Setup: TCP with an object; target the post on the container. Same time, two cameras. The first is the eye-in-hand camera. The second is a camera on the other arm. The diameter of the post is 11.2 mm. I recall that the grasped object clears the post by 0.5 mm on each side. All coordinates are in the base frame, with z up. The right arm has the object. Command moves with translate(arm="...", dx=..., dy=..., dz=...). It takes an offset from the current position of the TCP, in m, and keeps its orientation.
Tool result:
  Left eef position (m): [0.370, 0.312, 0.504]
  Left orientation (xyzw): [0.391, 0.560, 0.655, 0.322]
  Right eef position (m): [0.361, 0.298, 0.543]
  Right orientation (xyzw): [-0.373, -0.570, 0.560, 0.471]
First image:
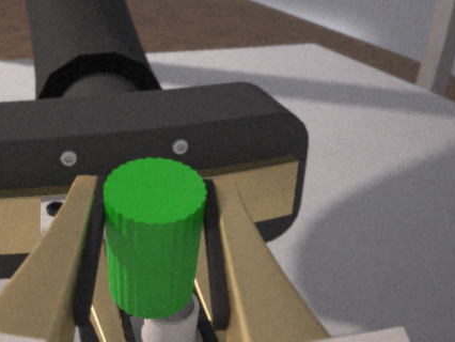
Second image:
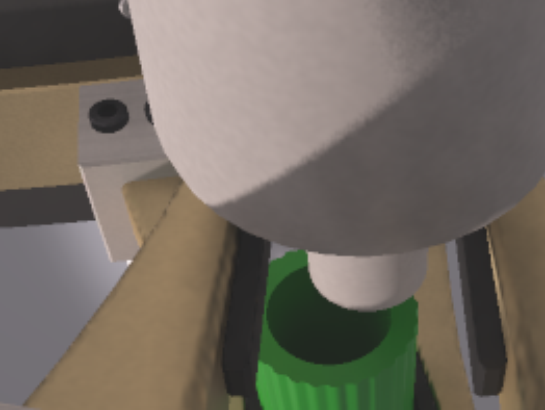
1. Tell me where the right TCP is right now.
[0.361, 0.298, 0.543]
